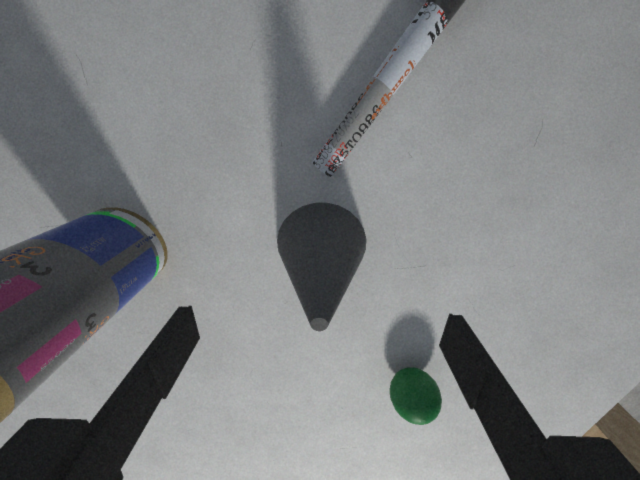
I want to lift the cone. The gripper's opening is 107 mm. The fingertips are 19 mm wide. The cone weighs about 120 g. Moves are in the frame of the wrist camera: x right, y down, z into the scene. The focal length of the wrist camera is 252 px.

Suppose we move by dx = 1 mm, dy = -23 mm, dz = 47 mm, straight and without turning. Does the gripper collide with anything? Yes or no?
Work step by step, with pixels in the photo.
Path of the gripper's tip: [319, 325] to [321, 262]
Height above the table: 100 mm to 47 mm
Nothing is in the way.
Answer: No

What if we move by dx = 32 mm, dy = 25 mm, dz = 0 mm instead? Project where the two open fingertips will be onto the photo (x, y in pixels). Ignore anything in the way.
[270, 379] and [517, 387]

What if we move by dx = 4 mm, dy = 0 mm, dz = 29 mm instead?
[229, 305] and [425, 311]

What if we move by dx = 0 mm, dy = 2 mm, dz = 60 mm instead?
[240, 295] and [399, 300]
